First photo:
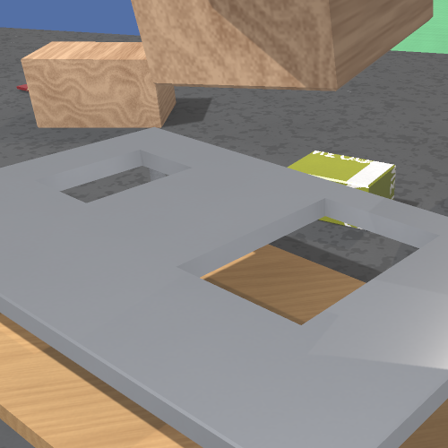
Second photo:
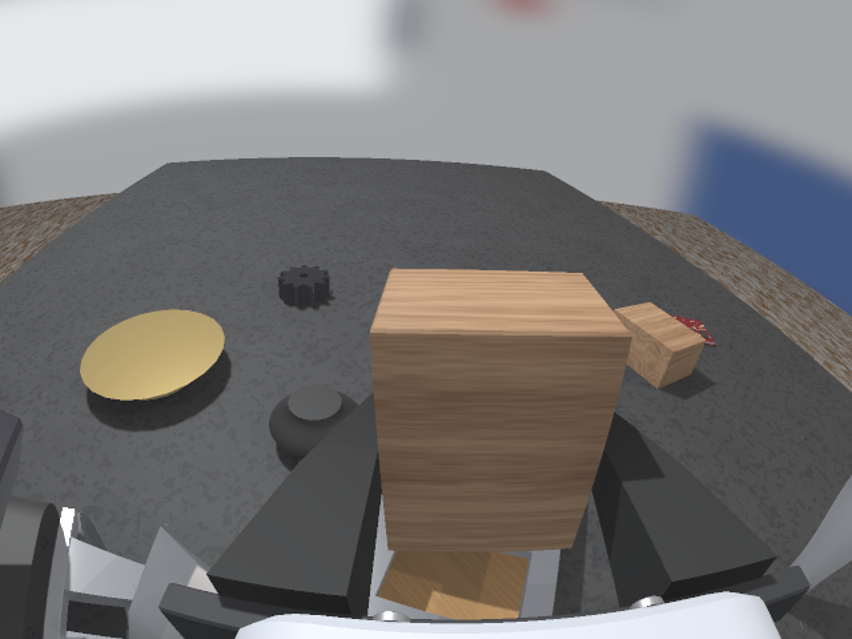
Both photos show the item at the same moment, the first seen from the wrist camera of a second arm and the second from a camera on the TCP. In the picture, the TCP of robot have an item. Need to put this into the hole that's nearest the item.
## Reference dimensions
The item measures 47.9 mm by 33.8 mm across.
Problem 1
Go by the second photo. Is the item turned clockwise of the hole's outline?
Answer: No.
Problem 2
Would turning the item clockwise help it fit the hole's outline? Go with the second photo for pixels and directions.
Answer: Yes.
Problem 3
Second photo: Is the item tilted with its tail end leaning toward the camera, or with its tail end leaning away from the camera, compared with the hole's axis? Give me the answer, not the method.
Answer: Away
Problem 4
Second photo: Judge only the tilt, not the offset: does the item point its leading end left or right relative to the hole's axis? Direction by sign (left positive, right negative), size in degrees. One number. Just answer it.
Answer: -6
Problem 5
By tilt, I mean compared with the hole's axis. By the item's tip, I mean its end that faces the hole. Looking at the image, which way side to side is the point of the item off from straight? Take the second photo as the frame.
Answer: Right
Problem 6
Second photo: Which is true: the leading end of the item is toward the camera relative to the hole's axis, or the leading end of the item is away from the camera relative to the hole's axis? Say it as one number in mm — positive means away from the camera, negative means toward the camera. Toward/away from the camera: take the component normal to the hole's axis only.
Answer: 1.4
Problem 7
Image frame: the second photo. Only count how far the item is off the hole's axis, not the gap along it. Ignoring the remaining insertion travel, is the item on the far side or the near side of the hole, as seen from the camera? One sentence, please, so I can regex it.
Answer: It is on the far side.
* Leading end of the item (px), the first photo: (307, 49)
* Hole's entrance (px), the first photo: (315, 250)
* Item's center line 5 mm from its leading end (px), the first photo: (303, 20)
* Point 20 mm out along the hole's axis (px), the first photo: (314, 161)
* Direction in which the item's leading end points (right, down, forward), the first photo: [0.09, 0.80, 0.59]
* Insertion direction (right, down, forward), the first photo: [-0.02, 0.83, 0.55]
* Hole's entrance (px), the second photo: (458, 575)
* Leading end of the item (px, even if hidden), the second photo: (478, 506)
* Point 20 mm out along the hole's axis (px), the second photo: (466, 547)
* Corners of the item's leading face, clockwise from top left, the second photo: (400, 466), (548, 466), (568, 547), (390, 550)
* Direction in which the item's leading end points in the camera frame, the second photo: [-0.01, 0.90, 0.43]
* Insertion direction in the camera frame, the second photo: [-0.10, 0.86, 0.50]
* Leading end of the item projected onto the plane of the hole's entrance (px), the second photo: (458, 572)
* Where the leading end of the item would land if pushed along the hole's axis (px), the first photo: (310, 248)
